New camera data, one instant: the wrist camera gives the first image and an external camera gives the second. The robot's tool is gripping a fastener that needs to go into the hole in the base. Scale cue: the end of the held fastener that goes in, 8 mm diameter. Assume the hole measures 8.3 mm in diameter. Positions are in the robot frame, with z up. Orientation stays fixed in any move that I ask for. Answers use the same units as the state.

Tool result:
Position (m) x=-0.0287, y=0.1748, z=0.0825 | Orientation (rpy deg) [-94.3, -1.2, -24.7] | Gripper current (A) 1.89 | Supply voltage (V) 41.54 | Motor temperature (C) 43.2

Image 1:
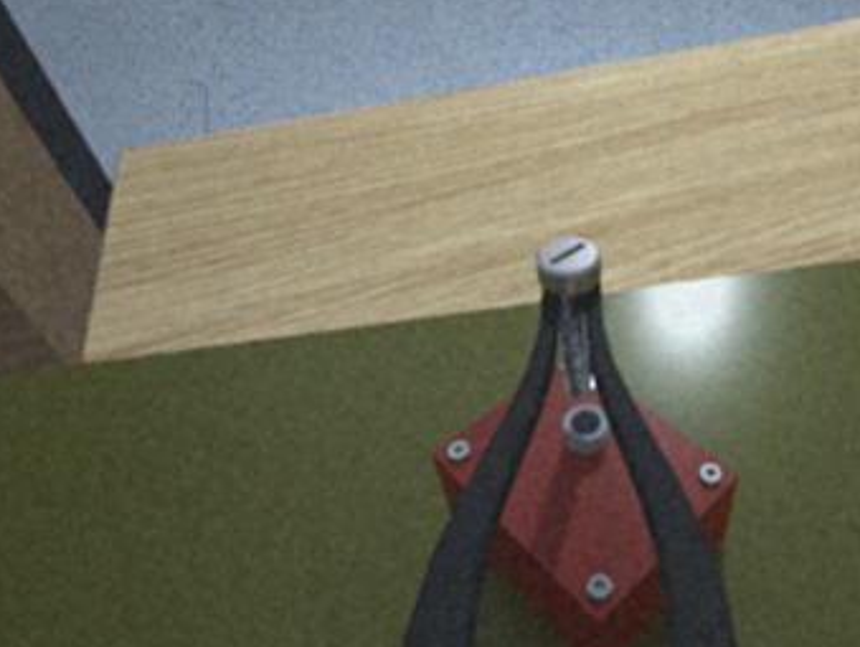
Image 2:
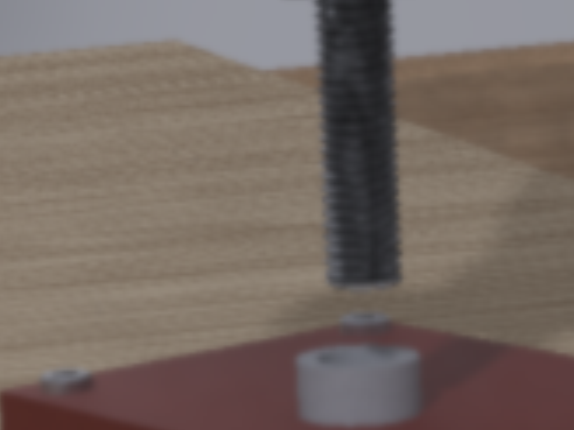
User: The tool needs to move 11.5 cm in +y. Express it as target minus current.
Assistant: x=0.0000, y=0.1150, z=0.0000
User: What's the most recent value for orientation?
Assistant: [-94.3, -1.2, -24.7]
